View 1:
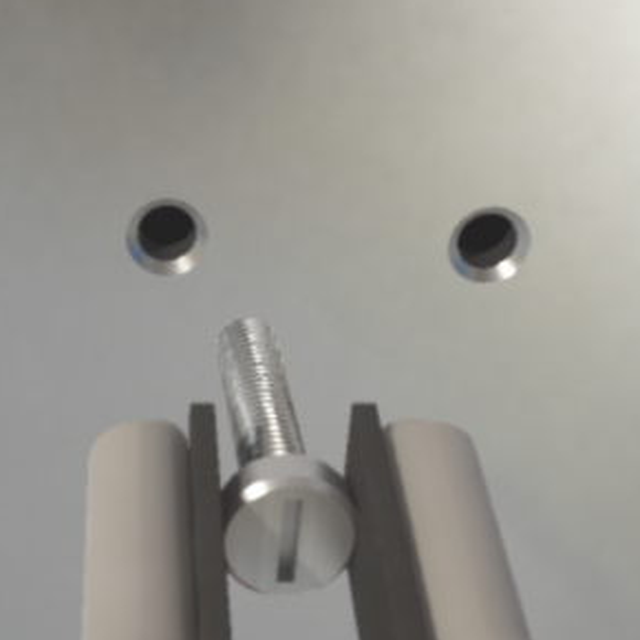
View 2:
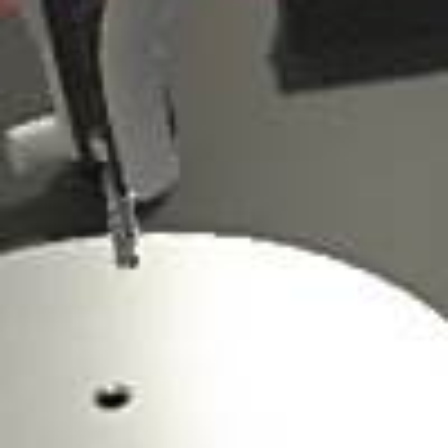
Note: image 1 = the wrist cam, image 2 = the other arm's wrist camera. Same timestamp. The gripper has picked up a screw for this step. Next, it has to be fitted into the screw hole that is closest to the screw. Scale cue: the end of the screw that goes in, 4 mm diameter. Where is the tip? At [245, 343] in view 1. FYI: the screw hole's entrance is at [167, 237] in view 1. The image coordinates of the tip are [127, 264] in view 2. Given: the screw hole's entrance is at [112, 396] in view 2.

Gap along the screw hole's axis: 27 mm
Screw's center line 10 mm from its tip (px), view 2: [121, 210]
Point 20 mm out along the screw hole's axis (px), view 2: [94, 299]
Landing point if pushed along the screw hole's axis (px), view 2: [148, 397]
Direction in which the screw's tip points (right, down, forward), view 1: [-0.03, -0.54, 0.84]
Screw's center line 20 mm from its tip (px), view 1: [281, 504]
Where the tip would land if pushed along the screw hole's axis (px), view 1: [225, 189]
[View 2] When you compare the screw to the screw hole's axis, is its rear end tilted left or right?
Right
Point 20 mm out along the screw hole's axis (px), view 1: [172, 351]
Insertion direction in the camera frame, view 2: [-0.03, 0.84, 0.54]
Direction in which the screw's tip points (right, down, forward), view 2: [-0.07, 0.84, 0.54]
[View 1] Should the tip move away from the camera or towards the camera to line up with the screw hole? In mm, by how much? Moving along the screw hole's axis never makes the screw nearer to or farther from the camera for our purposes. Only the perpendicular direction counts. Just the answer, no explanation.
Away, 4 mm
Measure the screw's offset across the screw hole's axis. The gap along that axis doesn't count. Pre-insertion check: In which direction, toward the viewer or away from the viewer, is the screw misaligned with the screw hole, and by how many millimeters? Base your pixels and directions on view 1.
Toward the viewer, 4 mm
